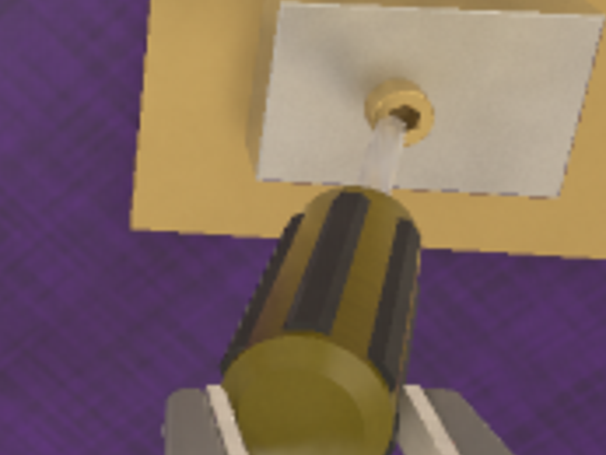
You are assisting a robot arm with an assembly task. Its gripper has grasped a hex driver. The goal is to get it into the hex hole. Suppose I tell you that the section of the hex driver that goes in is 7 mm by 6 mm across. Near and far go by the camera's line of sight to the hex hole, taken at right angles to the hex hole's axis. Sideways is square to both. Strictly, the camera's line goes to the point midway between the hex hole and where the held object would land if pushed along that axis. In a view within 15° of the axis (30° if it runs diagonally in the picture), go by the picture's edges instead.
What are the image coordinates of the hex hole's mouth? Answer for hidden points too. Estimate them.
x=403, y=120
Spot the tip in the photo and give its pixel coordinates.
x=390, y=128
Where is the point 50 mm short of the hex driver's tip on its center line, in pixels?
x=370, y=193
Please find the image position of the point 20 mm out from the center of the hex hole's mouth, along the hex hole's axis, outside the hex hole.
x=424, y=155
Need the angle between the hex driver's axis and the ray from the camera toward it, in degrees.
15°
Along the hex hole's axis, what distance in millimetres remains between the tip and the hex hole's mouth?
1.1 mm
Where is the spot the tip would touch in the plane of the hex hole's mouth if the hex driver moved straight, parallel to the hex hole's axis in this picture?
x=389, y=127
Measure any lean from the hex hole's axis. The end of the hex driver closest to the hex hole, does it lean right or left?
It leans right.
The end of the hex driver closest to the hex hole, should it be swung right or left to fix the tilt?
It should be swung left.
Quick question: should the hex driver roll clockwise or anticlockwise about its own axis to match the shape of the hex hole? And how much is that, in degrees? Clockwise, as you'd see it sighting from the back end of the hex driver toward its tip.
Hard to tell from this view: somewhere between 5° clockwise and 25° anticlockwise. I'd look again from closer, or from another side.
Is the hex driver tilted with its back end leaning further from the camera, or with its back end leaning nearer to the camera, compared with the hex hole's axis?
nearer
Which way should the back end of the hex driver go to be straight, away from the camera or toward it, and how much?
Away from the camera, 15 degrees.
